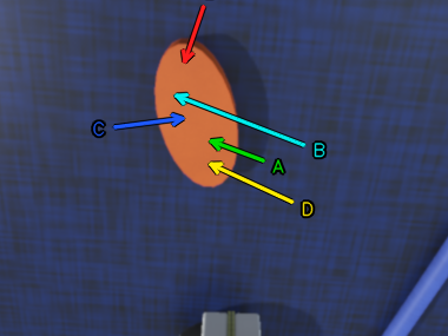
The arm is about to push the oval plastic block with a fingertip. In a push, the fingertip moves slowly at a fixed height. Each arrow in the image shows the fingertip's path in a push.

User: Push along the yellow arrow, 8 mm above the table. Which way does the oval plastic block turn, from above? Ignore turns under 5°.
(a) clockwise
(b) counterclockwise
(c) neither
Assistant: a
